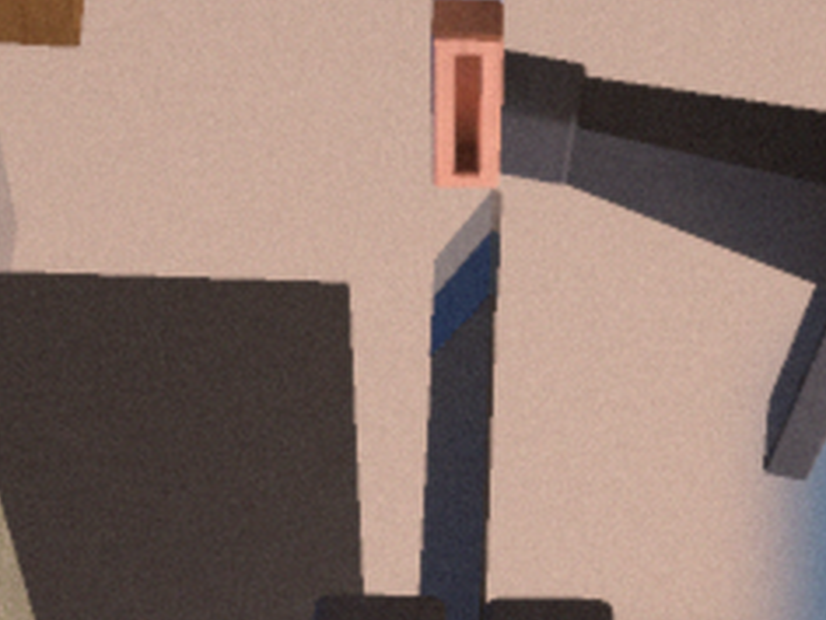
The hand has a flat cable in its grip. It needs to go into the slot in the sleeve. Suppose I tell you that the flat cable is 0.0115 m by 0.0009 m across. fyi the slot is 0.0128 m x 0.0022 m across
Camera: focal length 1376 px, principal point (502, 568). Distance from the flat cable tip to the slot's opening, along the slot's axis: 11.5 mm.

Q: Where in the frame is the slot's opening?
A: (466, 118)
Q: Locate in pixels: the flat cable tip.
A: (466, 227)
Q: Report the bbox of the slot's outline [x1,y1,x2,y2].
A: [453, 56, 479, 174]
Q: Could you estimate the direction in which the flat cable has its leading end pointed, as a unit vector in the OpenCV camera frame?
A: [0.03, -0.93, 0.36]
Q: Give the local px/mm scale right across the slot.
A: 11.3
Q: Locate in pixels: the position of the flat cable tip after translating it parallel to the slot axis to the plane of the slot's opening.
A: (470, 136)
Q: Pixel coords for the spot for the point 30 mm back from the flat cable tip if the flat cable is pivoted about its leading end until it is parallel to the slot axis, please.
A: (456, 516)
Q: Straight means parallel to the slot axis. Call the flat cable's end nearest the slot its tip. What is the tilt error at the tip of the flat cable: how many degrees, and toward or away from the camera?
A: 11° toward the camera
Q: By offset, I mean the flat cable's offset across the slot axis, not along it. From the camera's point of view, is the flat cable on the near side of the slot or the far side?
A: The far side.
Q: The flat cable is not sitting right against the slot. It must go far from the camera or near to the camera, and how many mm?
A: Near to the camera, by 2.0 mm.
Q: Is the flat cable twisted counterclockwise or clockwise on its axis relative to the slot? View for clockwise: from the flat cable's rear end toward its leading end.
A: clockwise
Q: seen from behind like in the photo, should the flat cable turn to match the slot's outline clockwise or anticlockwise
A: anticlockwise
